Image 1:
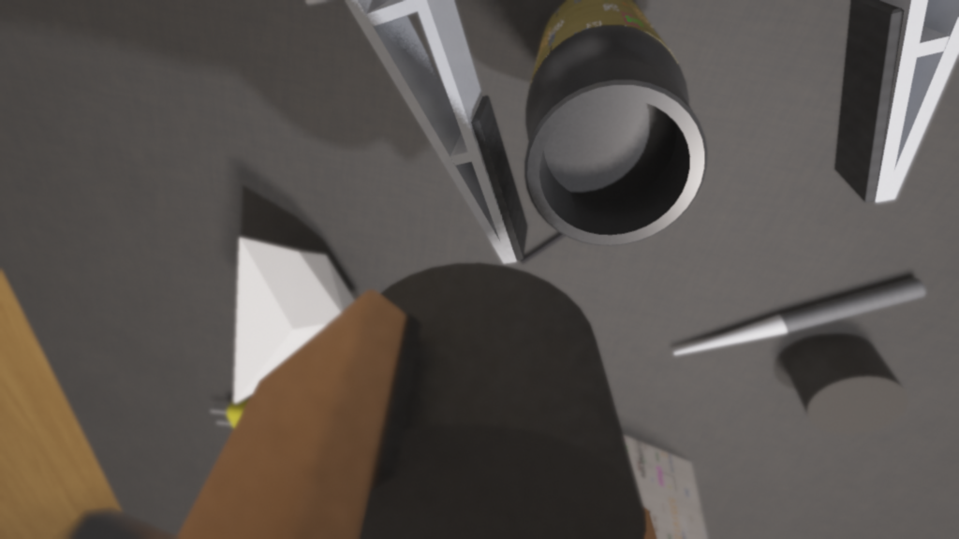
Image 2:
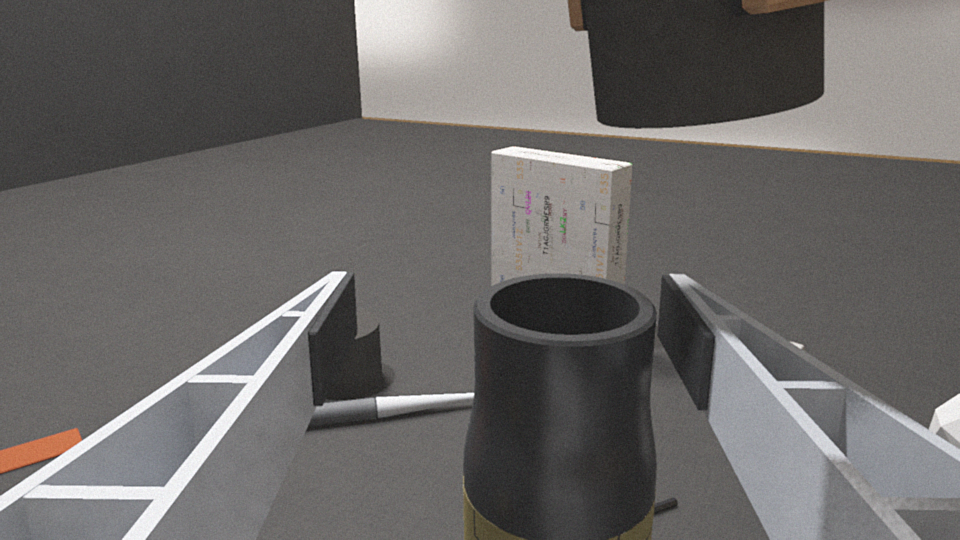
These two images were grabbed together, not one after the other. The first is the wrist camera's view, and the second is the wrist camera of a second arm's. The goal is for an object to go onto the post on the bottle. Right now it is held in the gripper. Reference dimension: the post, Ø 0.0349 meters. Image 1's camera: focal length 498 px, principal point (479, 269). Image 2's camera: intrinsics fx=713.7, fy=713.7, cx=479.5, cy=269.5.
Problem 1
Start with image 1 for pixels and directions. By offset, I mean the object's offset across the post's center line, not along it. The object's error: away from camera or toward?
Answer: Away from the camera.
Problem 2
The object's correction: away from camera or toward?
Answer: Toward the camera.
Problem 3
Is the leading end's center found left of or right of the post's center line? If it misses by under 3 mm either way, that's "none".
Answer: left
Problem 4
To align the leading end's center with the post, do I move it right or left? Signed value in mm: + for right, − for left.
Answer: 22.2
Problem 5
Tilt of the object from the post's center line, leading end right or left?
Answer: left
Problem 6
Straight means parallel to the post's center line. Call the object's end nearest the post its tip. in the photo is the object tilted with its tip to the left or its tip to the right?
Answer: left
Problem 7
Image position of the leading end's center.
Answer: (473, 365)
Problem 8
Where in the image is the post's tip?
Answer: (612, 172)
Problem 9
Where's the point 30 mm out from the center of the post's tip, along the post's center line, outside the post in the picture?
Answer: (625, 256)
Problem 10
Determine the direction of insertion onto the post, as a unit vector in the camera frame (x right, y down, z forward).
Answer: [0.15, -0.57, 0.81]
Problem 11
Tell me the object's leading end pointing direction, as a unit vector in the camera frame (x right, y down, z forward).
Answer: [0.01, -0.54, 0.84]
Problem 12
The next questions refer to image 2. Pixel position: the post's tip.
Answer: (564, 303)
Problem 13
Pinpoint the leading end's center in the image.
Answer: (705, 105)
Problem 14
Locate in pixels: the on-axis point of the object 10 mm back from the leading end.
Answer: (702, 52)
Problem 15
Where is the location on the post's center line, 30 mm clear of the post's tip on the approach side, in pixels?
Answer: (569, 147)
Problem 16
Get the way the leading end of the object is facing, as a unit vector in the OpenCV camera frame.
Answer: [0.16, 0.93, 0.33]
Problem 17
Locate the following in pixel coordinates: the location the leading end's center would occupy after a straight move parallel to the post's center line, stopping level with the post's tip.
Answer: (688, 279)
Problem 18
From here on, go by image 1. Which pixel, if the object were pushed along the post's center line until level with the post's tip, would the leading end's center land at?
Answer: (499, 251)
